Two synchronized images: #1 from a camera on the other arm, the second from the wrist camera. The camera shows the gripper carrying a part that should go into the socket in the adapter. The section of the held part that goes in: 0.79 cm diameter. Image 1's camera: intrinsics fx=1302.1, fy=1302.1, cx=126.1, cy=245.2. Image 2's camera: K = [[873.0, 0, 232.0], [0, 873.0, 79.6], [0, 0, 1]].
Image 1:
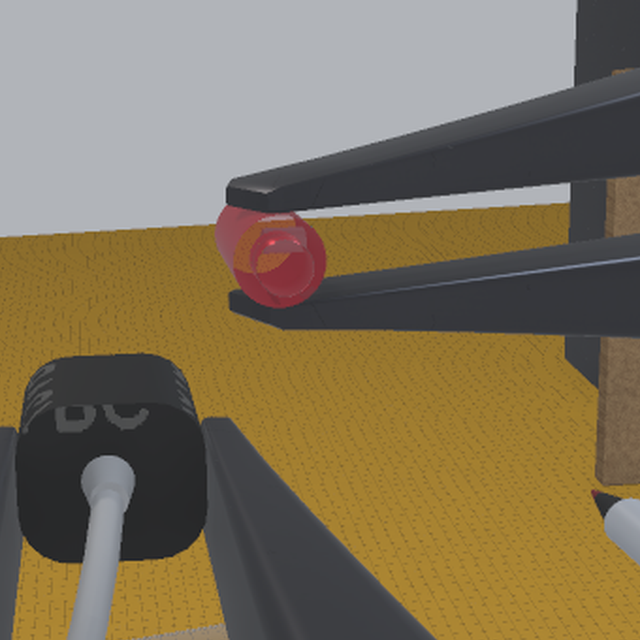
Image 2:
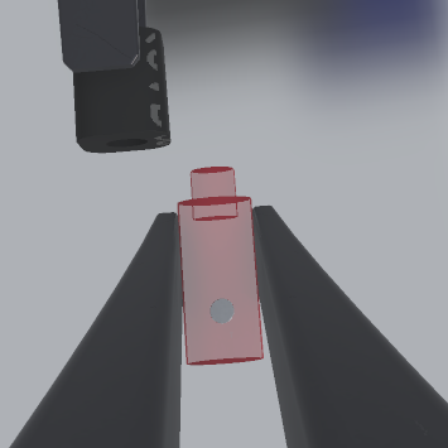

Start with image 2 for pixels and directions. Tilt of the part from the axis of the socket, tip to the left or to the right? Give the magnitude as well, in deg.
right, 1.1 deg

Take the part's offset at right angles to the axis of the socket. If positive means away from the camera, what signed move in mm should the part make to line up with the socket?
+26.1 mm
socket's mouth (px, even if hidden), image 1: (104, 421)
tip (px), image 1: (285, 268)
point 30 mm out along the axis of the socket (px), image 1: (101, 360)
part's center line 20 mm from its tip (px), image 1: (266, 245)
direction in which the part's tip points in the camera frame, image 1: [0.03, 0.16, -0.99]
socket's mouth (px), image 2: (126, 143)
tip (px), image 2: (212, 169)
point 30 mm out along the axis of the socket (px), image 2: (136, 290)
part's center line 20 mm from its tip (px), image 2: (219, 285)
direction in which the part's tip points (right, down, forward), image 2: [-0.07, -0.97, 0.24]
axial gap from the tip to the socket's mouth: 10.8 mm
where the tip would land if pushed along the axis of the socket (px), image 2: (207, 110)
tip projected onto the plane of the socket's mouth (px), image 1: (298, 285)

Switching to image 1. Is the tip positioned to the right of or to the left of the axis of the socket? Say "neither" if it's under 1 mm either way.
right

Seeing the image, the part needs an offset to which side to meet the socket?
The left
